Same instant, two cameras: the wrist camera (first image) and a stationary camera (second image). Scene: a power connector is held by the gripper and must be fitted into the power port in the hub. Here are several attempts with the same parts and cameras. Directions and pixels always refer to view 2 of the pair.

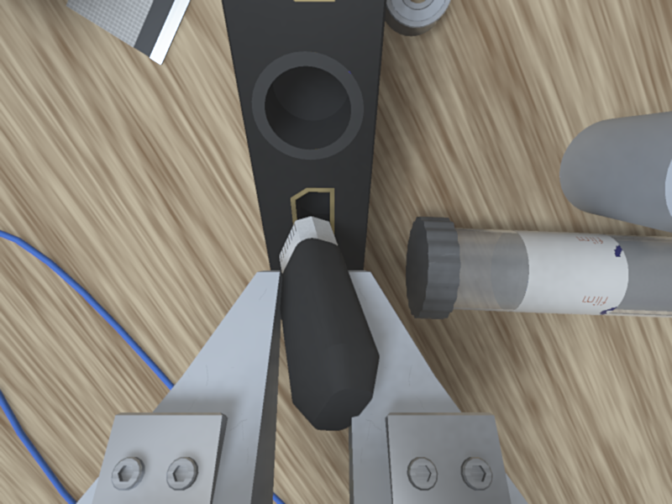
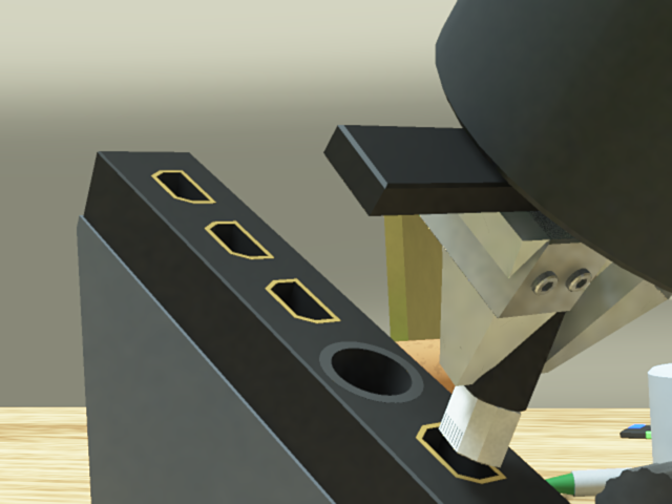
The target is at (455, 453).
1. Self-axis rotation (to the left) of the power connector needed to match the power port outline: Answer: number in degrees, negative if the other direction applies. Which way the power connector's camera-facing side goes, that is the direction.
-27
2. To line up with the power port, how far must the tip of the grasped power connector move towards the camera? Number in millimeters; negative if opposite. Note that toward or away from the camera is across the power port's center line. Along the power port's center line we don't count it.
-4.9
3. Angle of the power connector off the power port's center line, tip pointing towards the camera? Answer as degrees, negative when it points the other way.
15
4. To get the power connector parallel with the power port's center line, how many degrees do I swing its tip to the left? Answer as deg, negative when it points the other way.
0
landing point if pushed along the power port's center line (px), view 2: (457, 467)
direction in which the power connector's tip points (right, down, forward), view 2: [-0.34, 0.93, 0.16]

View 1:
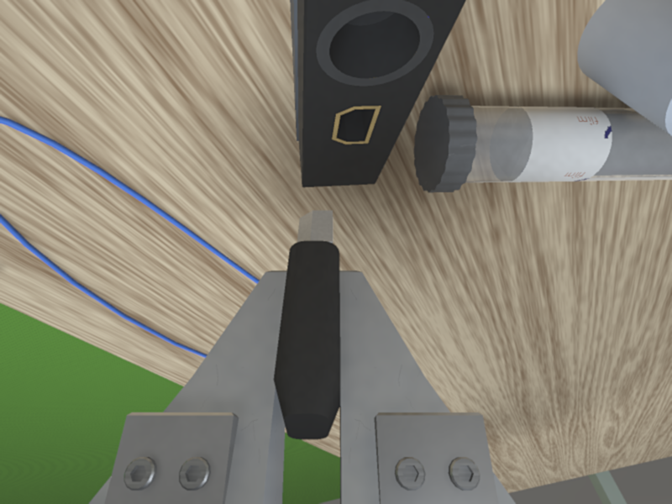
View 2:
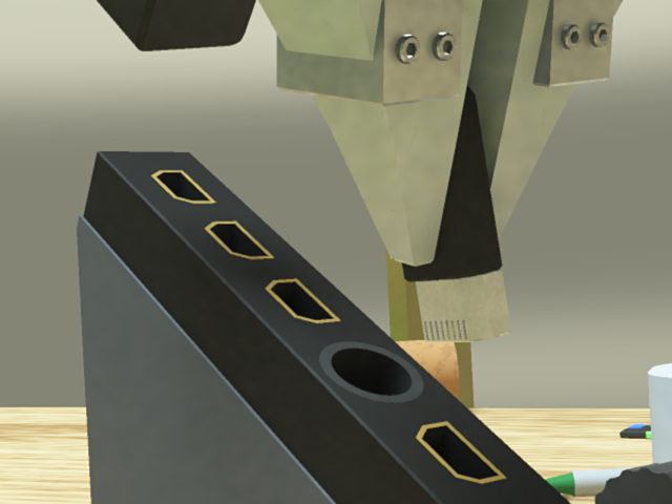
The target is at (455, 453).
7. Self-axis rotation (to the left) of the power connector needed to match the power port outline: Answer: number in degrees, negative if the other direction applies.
4
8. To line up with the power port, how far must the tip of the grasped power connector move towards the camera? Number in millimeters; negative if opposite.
-10.8
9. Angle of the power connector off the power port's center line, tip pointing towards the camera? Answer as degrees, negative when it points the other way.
16
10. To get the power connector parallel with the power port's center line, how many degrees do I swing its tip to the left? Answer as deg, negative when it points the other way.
30
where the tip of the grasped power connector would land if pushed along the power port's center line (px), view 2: (414, 467)
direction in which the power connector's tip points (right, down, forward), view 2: [0.16, 0.98, 0.05]

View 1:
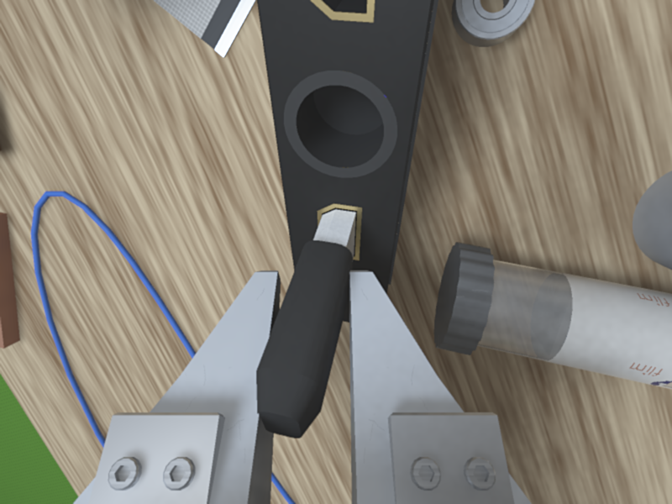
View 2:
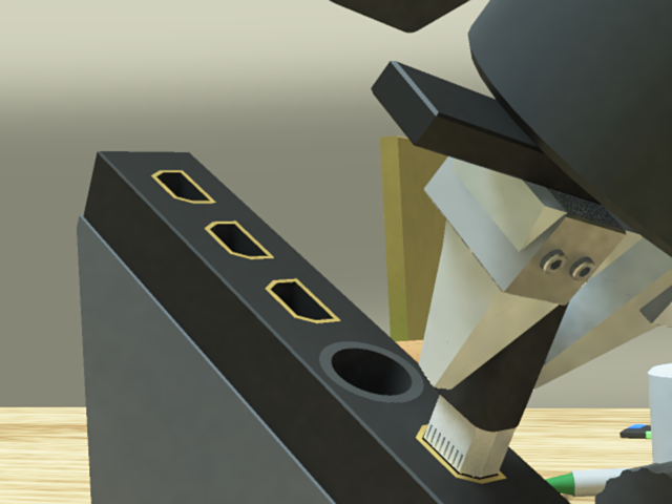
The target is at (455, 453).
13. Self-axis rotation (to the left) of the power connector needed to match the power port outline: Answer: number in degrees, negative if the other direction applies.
0
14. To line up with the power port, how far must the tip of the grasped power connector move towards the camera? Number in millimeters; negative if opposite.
0.0
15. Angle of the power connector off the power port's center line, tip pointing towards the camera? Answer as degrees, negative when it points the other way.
0
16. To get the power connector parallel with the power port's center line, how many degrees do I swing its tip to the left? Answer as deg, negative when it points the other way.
0
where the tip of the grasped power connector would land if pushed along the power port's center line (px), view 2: (456, 453)
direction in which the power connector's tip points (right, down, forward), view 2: [-0.27, 0.87, 0.41]
